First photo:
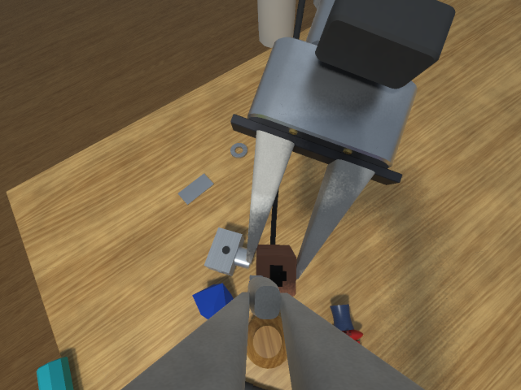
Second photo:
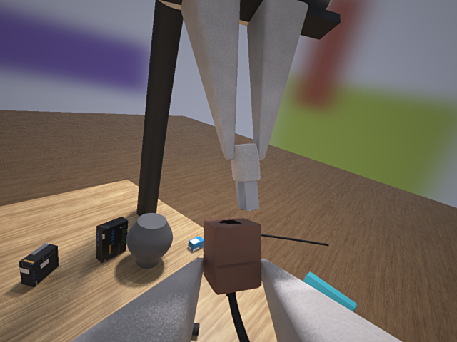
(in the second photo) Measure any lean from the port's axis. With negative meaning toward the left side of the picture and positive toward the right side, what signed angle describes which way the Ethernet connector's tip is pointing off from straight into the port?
+5°
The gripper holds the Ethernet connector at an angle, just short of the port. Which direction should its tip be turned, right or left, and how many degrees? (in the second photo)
Left, 5 degrees
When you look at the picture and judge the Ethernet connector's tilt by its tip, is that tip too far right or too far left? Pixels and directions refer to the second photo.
The tip is too far right.
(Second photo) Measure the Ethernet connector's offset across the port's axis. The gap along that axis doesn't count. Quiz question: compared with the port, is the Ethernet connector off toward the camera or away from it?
Away from it
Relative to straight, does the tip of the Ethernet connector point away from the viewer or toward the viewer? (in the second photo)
away
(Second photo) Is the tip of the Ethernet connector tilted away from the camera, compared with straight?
Yes
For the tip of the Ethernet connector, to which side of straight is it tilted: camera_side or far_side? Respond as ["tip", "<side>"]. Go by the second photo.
["tip", "far_side"]
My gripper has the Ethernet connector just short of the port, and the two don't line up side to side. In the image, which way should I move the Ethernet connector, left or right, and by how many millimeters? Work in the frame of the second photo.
Left, 9 mm
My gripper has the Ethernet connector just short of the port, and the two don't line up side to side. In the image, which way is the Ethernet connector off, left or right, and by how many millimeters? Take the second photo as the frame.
Right, 9 mm
